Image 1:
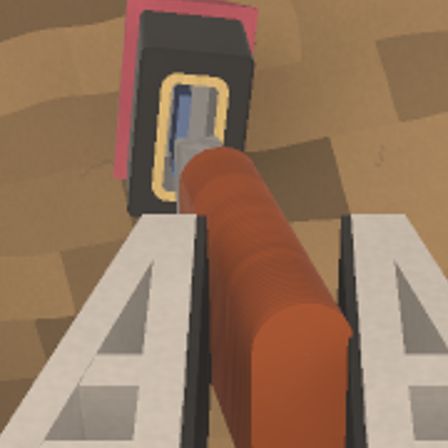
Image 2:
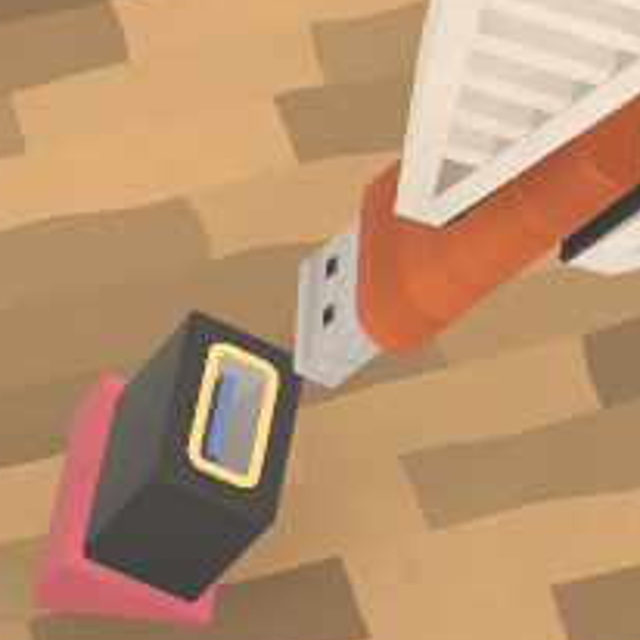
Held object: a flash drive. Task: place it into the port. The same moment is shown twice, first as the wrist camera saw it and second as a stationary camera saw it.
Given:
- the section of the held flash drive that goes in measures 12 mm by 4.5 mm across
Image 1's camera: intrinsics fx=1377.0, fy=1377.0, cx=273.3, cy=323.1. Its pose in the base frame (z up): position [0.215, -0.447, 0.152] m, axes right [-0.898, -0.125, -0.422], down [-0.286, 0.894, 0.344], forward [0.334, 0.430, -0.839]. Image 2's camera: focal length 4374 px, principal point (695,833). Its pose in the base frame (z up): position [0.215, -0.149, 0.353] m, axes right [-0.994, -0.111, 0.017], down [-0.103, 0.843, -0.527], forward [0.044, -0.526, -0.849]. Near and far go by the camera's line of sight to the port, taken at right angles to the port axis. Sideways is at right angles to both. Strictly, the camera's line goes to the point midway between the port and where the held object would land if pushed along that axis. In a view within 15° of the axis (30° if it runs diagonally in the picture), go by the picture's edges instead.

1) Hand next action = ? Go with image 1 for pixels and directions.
Swing the flash drive's rear end 7° left, pivoting on its leading end. Turn it 7° clockwise, as seen from its rear end. Then guide it straight in.
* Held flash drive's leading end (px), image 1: (197,192)
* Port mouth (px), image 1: (189,139)
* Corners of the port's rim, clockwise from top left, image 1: (171,82), (219,87), (207,194), (161,190)
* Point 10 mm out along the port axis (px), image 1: (193,170)
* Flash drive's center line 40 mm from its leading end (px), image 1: (285,381)
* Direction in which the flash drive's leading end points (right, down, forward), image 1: [-0.22, -0.44, 0.87]
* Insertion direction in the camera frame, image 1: [-0.09, -0.44, 0.89]
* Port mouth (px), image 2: (233,414)
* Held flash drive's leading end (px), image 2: (315,327)
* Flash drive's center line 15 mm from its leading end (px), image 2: (408,254)
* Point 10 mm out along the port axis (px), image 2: (280,364)
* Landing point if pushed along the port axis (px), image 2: (234,414)
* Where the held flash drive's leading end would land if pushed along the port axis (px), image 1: (190,138)
